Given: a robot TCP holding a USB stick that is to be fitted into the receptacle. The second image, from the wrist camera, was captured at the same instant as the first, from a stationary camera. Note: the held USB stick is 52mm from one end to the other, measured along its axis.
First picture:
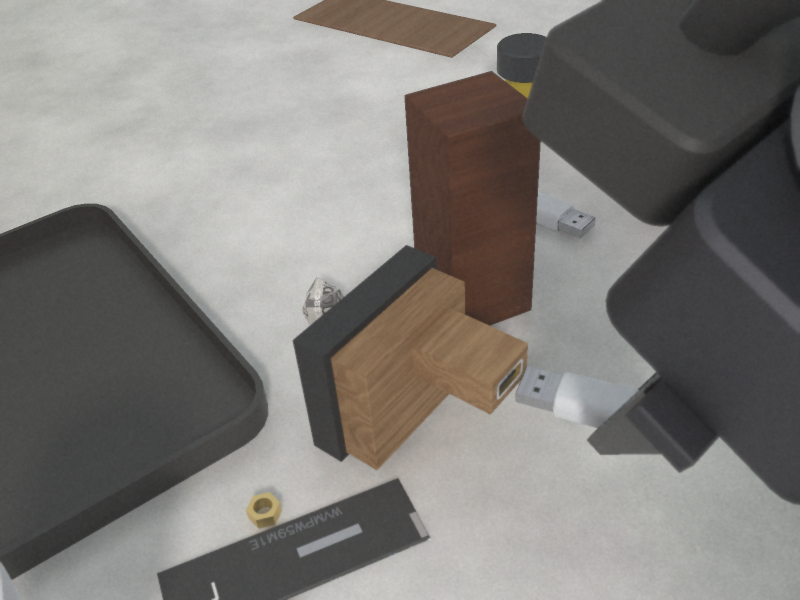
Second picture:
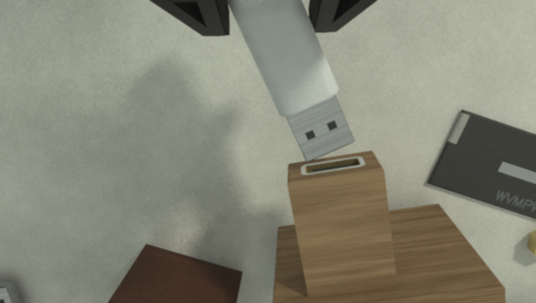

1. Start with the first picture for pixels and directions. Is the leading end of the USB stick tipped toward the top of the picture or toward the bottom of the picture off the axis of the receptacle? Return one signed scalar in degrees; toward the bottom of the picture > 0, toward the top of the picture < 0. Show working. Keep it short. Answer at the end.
Leading end at (521, 383)
20 mm back along its center line: (584, 400)
If it were straight, that would be at (578, 411)
The difference has a component of 12.6 px toward the top of the picture
At about 3.32 px/mm, that's 12.6 / 3.32 = 3.8 mm
Its tail end leans asin(3.8 / 20) = 11° that way, so its leading end points toward the bottom of the picture
So: 11
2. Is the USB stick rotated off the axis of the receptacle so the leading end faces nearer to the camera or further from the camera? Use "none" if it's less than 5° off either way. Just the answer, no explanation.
Nearer
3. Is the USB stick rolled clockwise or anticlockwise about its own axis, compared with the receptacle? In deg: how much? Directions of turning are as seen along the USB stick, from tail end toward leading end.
3° anticlockwise
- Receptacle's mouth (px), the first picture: (509, 379)
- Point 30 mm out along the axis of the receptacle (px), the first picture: (596, 420)
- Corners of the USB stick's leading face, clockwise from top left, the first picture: (527, 365), (526, 374), (515, 402), (515, 393)
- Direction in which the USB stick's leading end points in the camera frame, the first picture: [-0.91, -0.22, 0.34]
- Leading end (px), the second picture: (329, 149)
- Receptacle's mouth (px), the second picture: (332, 165)
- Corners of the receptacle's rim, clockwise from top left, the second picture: (305, 166), (357, 157), (361, 165), (305, 173)
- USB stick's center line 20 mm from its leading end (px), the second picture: (294, 70)
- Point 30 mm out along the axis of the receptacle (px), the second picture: (312, 36)
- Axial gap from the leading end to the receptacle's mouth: 4.1 mm
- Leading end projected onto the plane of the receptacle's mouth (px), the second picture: (332, 166)
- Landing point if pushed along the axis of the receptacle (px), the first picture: (510, 378)
